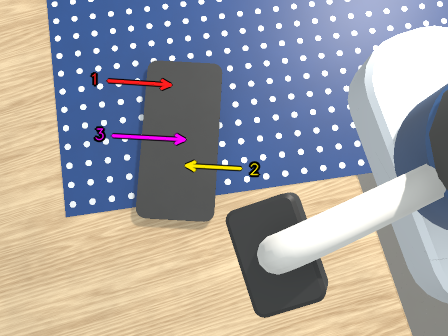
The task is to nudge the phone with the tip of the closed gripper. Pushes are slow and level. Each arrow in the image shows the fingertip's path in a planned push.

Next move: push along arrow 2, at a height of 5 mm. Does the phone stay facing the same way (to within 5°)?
No.
